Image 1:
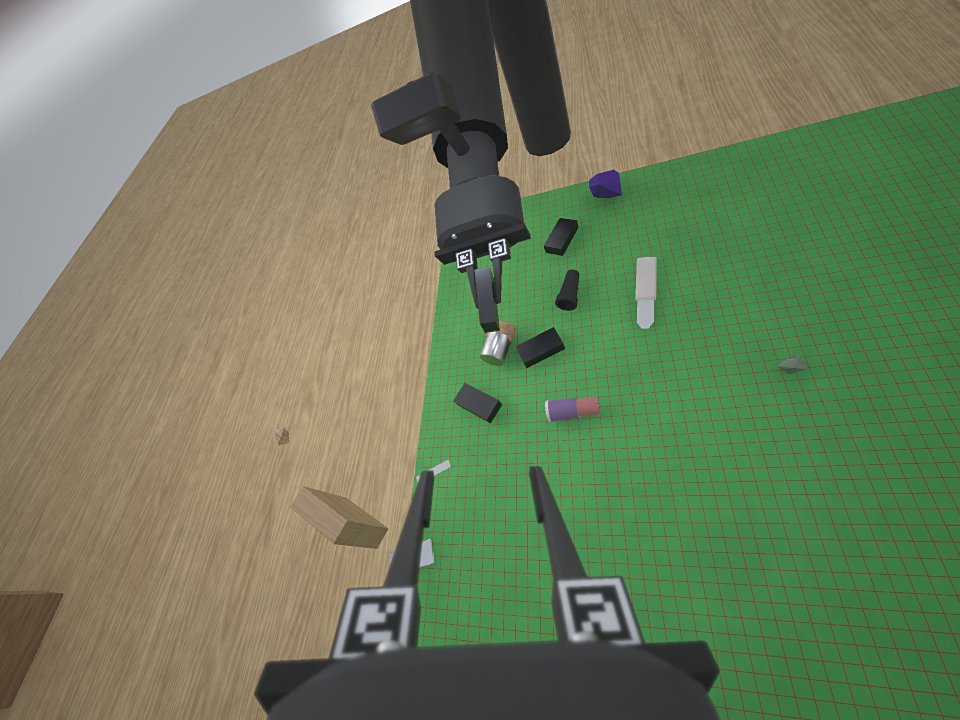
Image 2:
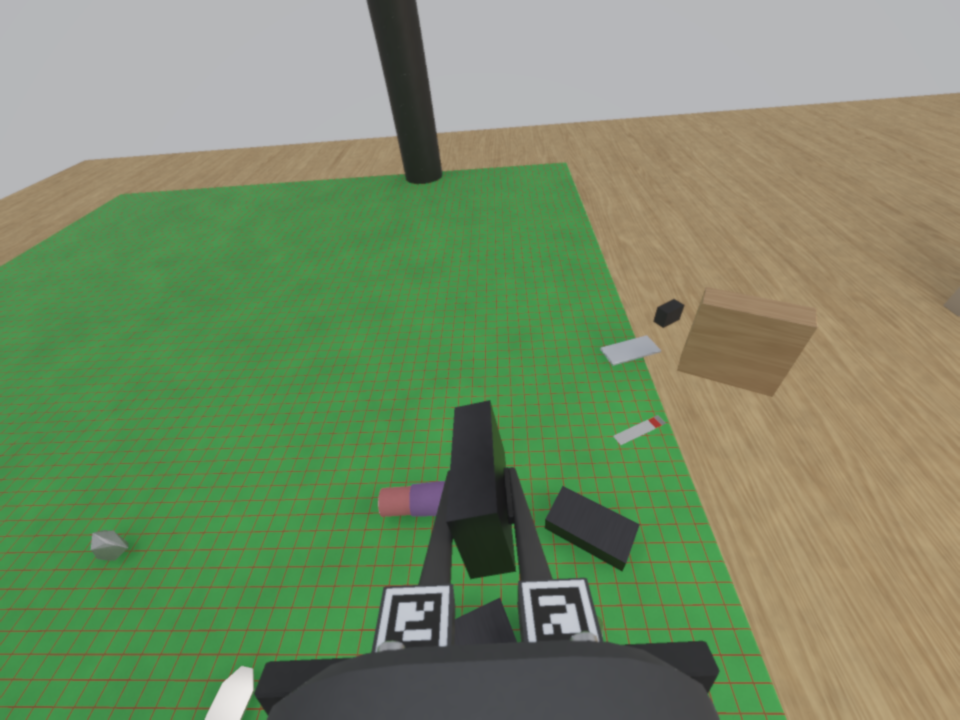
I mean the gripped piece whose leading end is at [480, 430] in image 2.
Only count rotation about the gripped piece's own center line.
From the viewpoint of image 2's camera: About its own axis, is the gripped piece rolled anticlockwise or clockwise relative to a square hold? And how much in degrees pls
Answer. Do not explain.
Anticlockwise, 12°
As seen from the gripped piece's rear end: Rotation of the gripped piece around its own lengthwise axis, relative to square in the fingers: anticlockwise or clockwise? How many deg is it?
Anticlockwise, 12°
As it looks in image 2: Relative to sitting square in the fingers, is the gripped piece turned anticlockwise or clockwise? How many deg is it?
Anticlockwise, 12°
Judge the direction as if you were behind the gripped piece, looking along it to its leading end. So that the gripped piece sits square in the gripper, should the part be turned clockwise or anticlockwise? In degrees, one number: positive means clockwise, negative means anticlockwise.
+12
